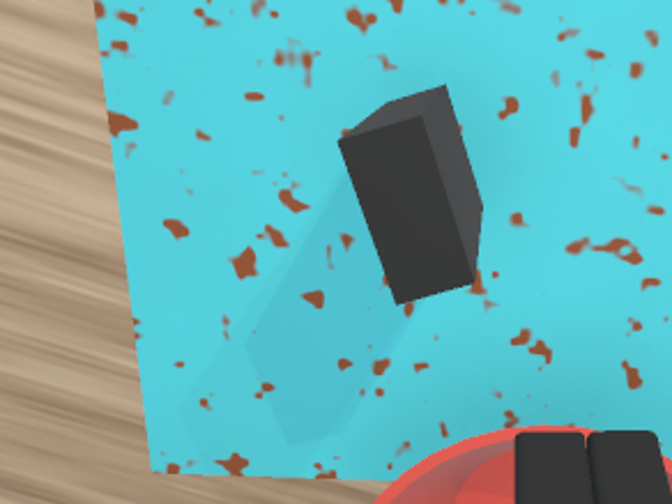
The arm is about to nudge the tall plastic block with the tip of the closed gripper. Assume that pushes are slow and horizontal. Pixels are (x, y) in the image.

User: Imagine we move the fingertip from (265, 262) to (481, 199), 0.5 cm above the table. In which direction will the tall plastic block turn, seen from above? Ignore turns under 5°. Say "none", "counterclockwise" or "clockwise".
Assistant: counterclockwise
